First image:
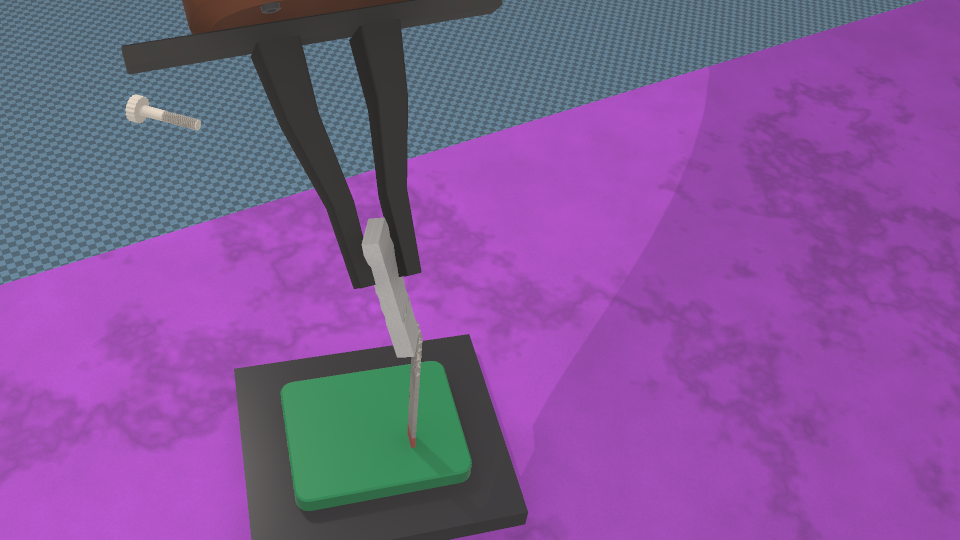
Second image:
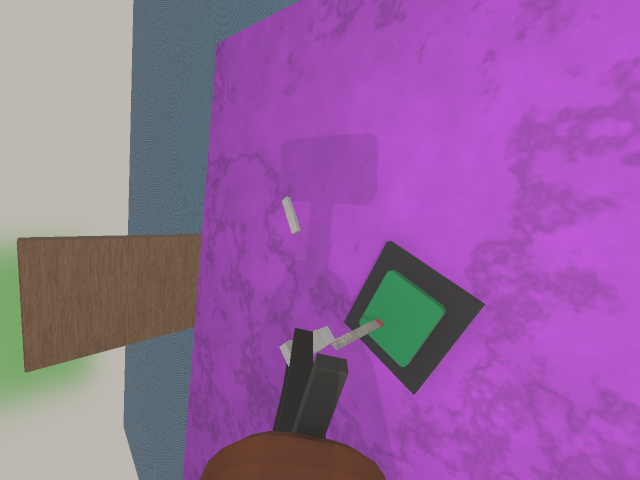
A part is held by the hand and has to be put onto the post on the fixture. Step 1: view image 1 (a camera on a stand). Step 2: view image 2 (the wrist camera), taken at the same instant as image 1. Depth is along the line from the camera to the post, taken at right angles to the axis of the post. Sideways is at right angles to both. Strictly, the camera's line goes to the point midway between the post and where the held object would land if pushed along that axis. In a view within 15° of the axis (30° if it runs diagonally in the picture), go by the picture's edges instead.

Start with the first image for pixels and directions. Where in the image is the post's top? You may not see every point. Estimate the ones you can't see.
(417, 329)
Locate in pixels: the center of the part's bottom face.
(408, 344)
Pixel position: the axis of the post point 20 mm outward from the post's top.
(420, 287)
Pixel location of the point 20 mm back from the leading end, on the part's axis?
(394, 299)
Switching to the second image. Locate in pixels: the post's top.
(333, 345)
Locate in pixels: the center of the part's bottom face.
(328, 334)
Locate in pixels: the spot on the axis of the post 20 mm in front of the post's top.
(313, 356)
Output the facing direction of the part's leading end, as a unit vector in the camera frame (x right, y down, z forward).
[0.50, 0.10, 0.86]
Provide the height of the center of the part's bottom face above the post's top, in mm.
1.3 mm
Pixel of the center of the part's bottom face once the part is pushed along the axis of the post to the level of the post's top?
(330, 334)
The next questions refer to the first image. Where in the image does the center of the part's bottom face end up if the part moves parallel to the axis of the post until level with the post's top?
(408, 347)
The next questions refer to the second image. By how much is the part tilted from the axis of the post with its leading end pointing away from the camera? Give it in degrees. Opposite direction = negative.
+15
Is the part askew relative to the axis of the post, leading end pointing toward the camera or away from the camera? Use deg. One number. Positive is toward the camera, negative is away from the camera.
-15
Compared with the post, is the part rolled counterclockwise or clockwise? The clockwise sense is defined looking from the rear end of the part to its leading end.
Clockwise
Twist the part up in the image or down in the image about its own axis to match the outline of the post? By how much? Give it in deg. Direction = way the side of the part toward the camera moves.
Up, 19°
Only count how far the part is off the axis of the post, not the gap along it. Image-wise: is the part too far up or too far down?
Too far up
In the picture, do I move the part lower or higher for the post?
Move it lower in the picture.
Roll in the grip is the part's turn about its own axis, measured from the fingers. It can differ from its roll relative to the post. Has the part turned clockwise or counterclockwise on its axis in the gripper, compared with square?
Clockwise
